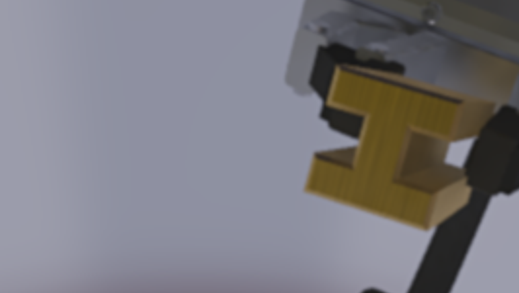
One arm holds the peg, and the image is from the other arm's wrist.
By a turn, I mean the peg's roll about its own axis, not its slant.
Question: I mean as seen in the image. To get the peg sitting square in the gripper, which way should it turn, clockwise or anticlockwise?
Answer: Clockwise
